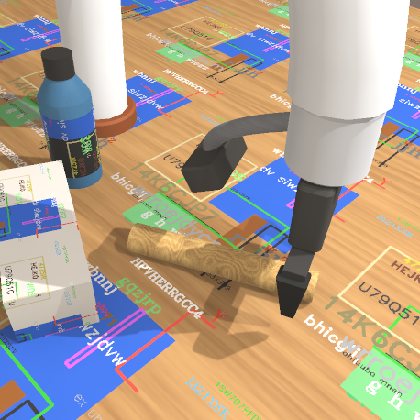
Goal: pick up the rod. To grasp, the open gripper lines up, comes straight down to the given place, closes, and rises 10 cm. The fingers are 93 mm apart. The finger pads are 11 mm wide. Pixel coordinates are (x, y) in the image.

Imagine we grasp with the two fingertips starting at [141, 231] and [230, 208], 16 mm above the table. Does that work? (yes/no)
no
